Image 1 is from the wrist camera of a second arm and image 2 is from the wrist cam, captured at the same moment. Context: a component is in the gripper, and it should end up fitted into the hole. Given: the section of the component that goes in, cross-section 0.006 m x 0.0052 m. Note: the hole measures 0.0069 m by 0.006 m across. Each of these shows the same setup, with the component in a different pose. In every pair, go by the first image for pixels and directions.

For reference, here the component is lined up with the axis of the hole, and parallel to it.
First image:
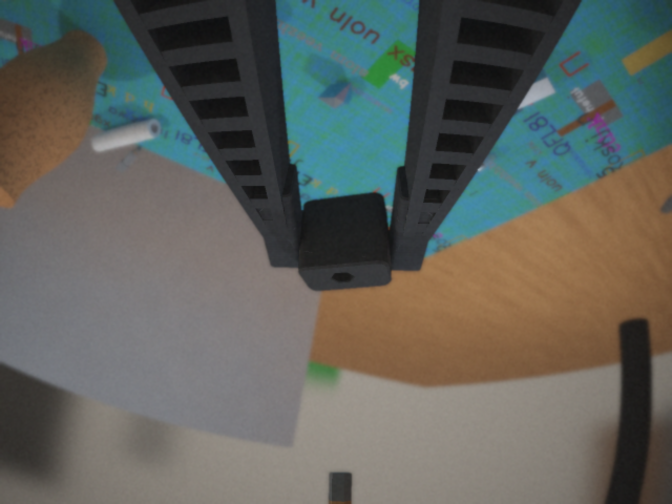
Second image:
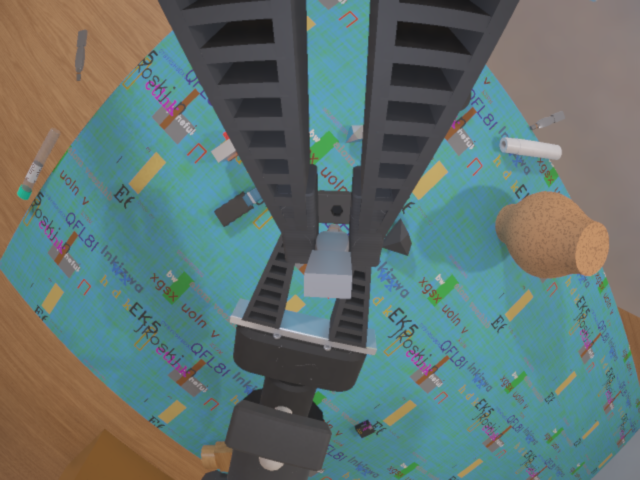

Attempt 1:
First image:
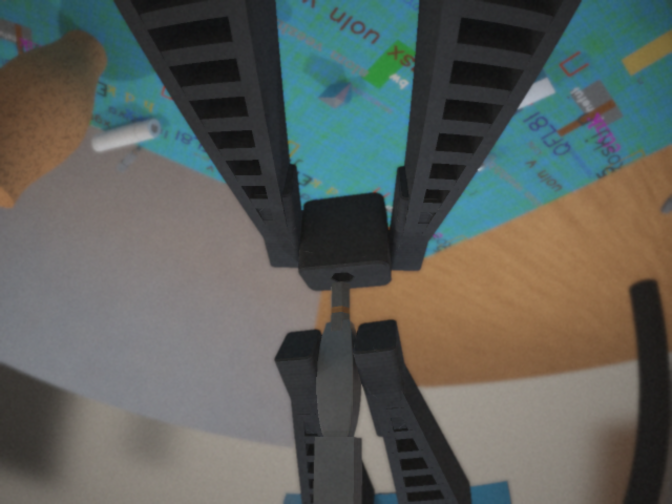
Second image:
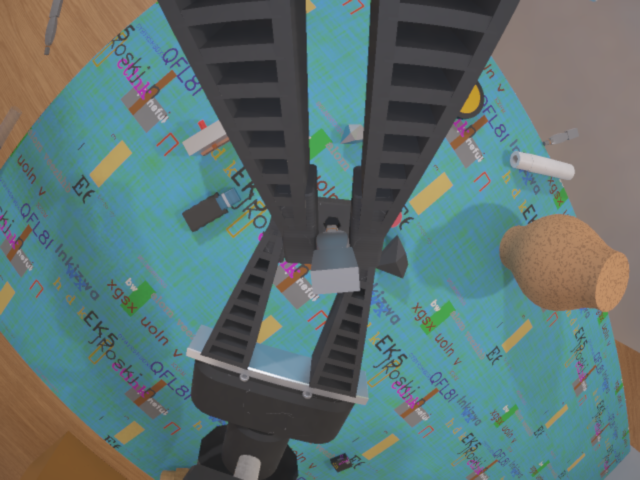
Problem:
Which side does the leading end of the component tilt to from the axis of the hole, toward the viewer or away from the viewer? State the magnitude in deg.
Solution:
0 degrees

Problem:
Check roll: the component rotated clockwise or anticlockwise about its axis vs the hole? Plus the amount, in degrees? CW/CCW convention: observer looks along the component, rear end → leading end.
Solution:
11 degrees anticlockwise

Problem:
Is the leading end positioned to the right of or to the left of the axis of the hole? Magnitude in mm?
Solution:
0.6 mm left

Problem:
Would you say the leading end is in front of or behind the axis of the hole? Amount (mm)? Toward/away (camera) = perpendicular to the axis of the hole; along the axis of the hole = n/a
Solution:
2.0 mm in front

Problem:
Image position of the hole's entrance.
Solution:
(342, 277)

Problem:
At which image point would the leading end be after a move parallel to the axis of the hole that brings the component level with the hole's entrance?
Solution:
(340, 274)

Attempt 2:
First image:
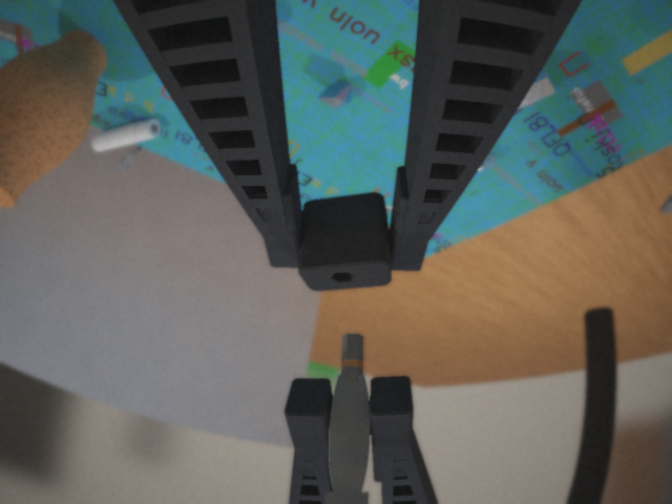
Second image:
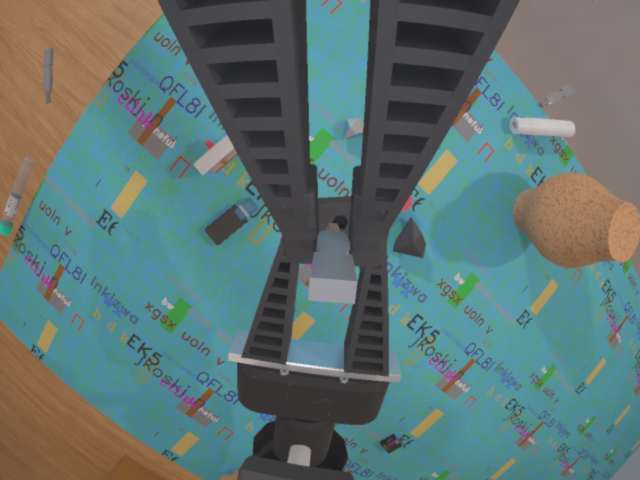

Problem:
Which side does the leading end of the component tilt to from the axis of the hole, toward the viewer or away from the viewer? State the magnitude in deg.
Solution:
1 degree away

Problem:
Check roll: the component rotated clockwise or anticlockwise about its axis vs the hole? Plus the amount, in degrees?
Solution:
8 degrees clockwise

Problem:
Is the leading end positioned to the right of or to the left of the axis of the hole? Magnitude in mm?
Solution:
3.0 mm right

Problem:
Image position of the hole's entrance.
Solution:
(342, 277)

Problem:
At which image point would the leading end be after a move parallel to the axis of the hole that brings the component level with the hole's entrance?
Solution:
(353, 277)
